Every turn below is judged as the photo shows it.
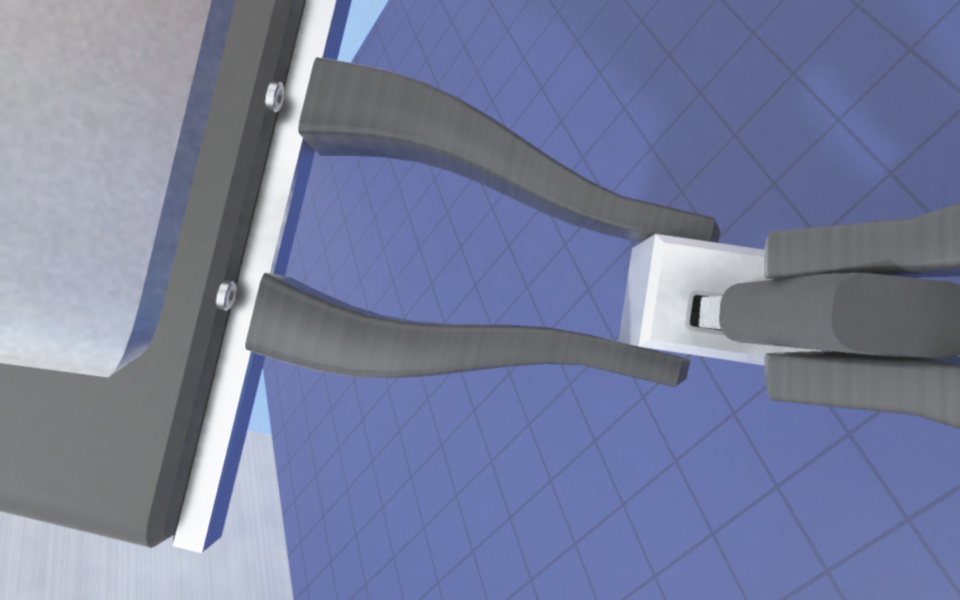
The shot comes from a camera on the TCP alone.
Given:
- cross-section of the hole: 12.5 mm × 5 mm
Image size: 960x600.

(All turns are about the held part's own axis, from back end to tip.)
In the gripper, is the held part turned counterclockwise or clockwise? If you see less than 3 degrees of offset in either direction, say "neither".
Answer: Clockwise

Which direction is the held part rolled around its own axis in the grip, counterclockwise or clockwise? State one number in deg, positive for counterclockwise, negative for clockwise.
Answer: -5
